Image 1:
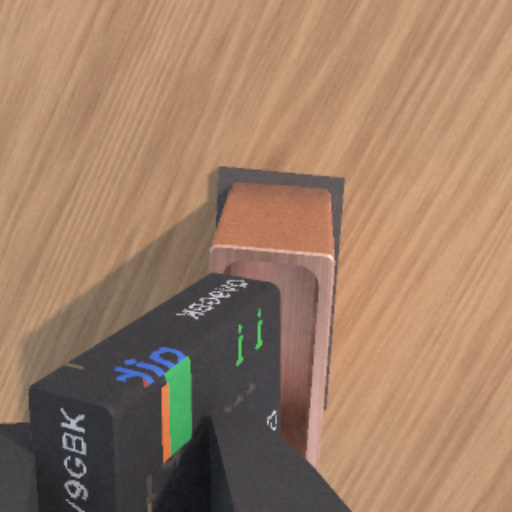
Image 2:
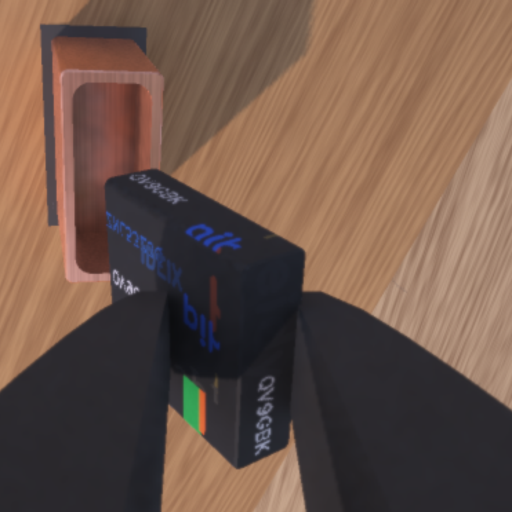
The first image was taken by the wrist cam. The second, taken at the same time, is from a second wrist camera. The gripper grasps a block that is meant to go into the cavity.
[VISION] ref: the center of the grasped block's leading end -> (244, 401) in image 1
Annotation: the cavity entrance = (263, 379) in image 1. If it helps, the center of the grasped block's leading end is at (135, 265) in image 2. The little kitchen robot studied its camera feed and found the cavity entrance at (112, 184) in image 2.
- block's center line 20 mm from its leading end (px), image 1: (180, 459)
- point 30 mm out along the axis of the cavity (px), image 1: (253, 469)
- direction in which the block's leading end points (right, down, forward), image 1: [0.54, -0.17, 0.82]
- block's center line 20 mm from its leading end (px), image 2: (188, 305)
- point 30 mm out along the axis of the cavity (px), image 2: (128, 234)
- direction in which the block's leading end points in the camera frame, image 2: [-0.56, -0.44, 0.70]
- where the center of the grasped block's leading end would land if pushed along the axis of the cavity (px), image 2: (121, 220)
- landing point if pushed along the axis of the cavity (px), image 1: (254, 333)
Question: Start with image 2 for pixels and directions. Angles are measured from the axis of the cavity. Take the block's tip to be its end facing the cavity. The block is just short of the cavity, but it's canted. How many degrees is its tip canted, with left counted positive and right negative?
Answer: +21°
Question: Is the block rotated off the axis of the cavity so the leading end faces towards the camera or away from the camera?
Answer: towards
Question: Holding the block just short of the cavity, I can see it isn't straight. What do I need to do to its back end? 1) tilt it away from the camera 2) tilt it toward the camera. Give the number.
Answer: 2
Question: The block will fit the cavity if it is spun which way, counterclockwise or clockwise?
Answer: clockwise
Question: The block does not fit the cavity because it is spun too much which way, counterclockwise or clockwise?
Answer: counterclockwise
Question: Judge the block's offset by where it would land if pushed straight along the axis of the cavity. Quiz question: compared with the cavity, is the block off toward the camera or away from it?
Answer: Away from it
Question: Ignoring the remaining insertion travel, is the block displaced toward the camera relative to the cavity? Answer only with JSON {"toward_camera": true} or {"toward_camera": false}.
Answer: {"toward_camera": false}
